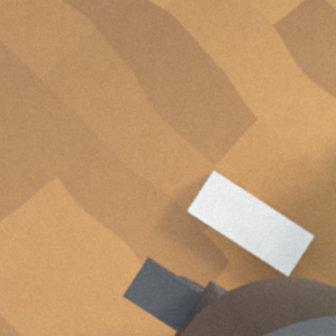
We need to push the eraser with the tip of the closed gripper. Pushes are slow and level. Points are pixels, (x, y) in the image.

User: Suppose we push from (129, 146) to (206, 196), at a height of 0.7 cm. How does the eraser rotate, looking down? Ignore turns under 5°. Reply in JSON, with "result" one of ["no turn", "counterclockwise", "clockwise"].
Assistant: {"result": "no turn"}
